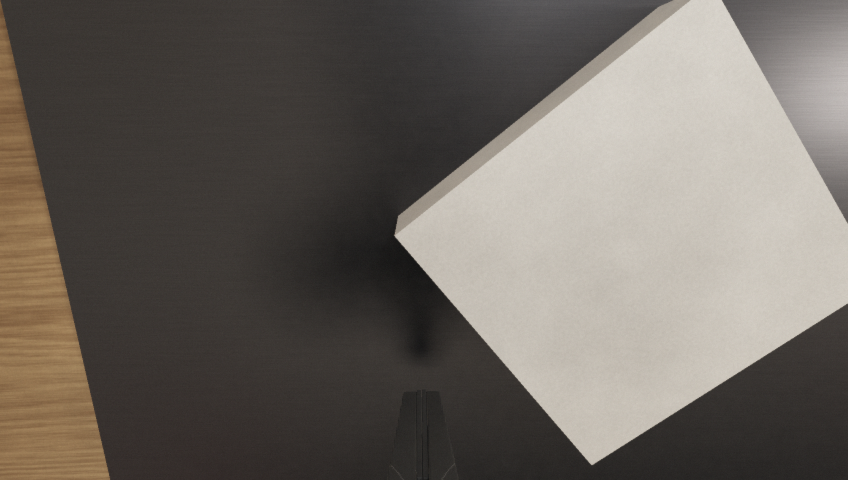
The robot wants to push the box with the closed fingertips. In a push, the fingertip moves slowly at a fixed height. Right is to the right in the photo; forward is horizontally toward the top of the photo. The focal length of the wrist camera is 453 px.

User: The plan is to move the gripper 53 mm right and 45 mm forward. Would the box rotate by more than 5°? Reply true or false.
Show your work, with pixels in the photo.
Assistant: The push goes from [421, 399] to [609, 259].
In the photo, it goes mostly right.
The center of mass is at [623, 247]. Projected to the push's height, it's at [627, 249].
The push's line passes through the center of mass.
Pushing right, through the center of mass, slides it with almost no turn.
Answer: false

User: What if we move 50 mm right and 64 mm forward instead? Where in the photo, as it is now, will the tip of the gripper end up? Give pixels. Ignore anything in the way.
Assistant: [605, 193]

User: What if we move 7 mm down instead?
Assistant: [421, 386]
